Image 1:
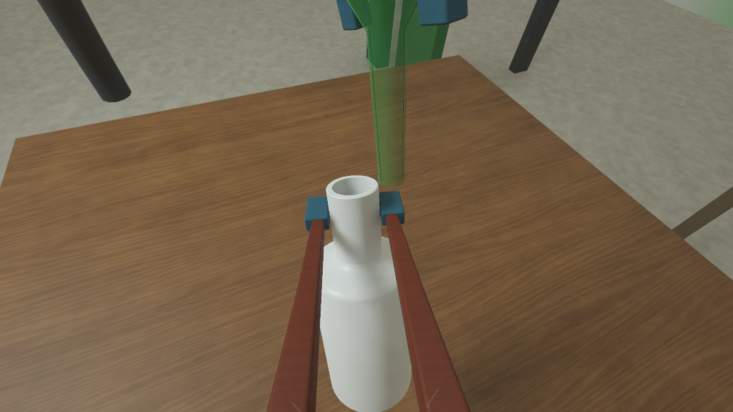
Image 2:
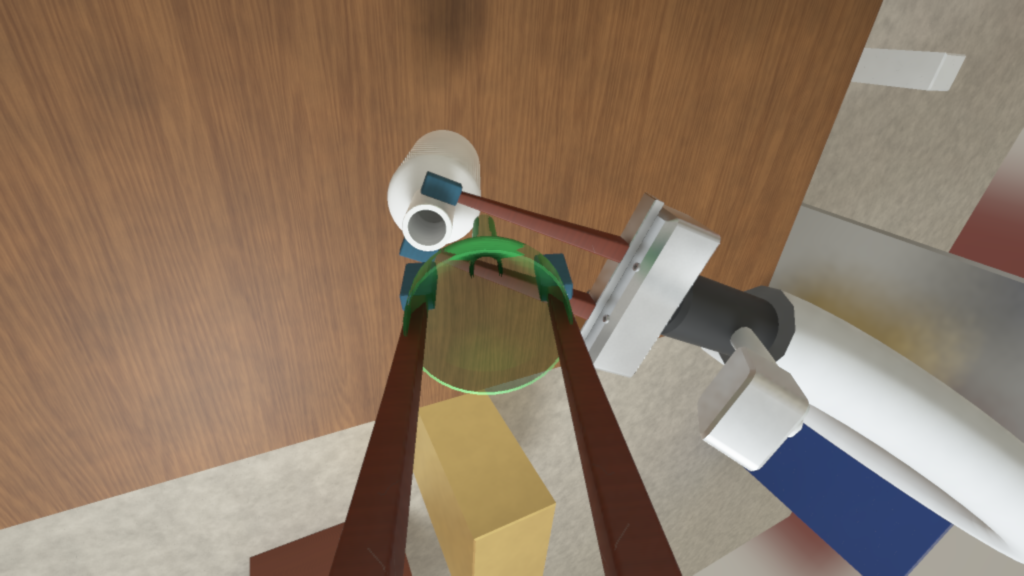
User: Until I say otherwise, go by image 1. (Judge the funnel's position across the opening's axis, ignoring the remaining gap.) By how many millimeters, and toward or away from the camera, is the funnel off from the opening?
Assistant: 22 mm toward the camera.
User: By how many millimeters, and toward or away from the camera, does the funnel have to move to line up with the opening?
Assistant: 22 mm away from the camera.
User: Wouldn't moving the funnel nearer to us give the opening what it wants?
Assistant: No
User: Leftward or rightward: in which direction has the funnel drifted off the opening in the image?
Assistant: Rightward
